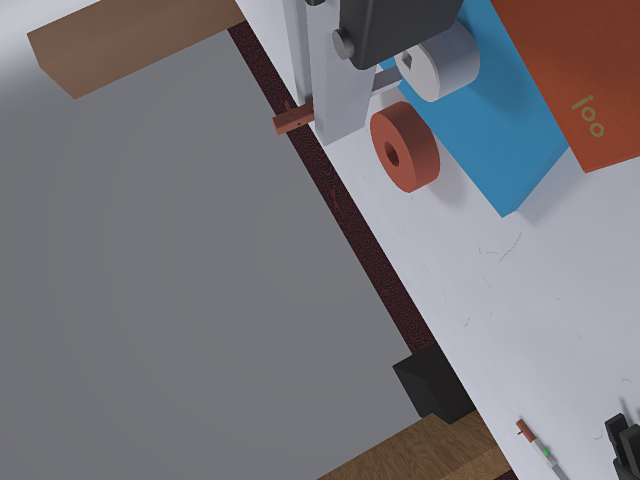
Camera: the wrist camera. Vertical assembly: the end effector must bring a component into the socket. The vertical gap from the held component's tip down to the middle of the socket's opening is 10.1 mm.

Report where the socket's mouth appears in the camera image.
(406, 58)
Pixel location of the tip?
(397, 75)
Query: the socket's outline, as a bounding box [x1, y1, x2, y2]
[401, 47, 411, 70]
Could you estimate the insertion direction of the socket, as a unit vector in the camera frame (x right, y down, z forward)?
[0.88, -0.46, 0.08]
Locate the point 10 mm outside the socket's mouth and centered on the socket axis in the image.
(380, 71)
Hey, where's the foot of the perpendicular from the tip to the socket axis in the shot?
(380, 71)
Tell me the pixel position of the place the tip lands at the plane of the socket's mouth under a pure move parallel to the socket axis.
(425, 61)
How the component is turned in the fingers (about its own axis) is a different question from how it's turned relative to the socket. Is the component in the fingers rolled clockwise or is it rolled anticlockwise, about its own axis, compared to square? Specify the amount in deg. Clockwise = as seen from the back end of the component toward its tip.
Can't tell exactly from this view: probably between 33° clockwise and 3° clockwise. A closer look or another angle would help.
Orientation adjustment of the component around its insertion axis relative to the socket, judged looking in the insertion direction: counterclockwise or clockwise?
counterclockwise
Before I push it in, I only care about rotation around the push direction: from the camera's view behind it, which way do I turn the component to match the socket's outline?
Counterclockwise
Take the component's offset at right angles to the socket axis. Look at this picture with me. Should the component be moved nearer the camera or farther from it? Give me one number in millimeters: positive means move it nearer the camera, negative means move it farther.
-12 mm
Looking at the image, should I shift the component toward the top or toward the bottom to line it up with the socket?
Shift it toward the top of the image.
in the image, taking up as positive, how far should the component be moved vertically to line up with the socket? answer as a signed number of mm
+3 mm
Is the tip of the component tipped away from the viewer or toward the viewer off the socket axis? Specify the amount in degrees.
toward, 3°
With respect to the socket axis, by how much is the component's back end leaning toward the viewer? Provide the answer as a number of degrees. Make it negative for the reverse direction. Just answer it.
-3
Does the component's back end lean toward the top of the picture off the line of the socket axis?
yes
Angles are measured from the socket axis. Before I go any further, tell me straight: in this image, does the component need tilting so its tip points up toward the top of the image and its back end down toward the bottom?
Yes
